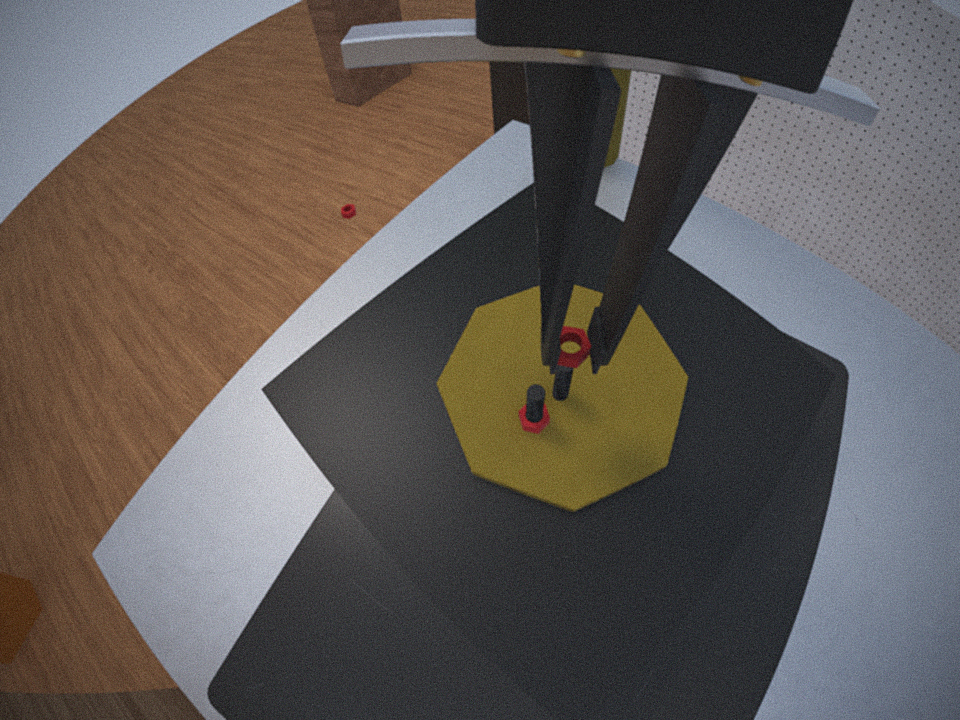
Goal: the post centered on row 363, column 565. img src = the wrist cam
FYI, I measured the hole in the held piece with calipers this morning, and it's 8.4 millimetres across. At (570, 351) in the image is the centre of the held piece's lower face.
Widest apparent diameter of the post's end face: 18 px
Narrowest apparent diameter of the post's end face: 16 px
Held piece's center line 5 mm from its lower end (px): (570, 345)
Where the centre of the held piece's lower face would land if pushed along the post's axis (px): (564, 384)
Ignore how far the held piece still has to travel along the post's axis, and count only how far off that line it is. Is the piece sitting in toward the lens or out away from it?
in
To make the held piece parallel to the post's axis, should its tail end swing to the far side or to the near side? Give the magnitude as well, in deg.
Far side, 3°
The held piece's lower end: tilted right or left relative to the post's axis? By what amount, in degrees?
Right, 3°
